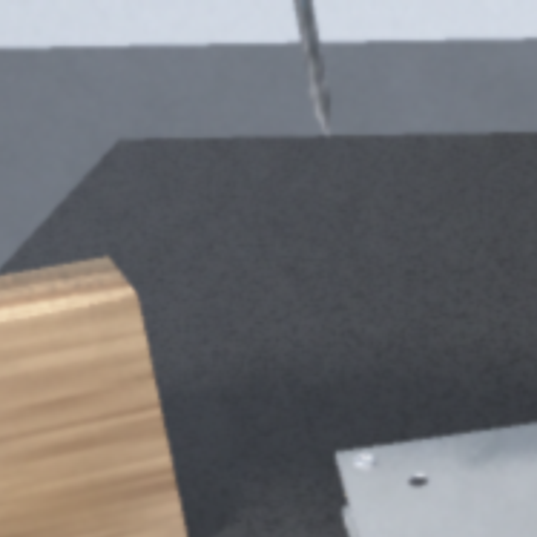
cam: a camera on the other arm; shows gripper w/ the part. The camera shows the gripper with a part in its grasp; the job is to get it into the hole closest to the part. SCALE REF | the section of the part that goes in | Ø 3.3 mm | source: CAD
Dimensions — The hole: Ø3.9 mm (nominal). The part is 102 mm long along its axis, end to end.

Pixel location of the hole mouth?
(418, 480)

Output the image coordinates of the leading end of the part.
(327, 135)

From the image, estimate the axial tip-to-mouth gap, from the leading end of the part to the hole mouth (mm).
77.4 mm

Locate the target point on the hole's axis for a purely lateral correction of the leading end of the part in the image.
(389, 130)

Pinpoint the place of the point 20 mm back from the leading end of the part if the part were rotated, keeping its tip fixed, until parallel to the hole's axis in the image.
(314, 22)

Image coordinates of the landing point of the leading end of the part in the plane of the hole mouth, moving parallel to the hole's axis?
(365, 487)

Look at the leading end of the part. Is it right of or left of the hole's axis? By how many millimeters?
Left, 11.2 mm

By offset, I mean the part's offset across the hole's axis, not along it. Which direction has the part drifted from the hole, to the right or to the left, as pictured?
It has drifted to the left.

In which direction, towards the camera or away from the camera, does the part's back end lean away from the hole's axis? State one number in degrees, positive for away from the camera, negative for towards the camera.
4

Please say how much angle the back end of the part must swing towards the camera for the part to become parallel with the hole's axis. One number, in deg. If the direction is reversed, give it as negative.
4

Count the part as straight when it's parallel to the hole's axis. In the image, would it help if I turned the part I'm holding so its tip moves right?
No

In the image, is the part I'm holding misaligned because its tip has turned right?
Yes

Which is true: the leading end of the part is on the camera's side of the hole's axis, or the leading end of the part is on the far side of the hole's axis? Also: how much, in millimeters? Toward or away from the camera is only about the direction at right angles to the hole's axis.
Camera's side, 1.2 mm

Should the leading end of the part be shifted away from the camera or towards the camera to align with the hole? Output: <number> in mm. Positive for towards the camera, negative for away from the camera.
-1.2
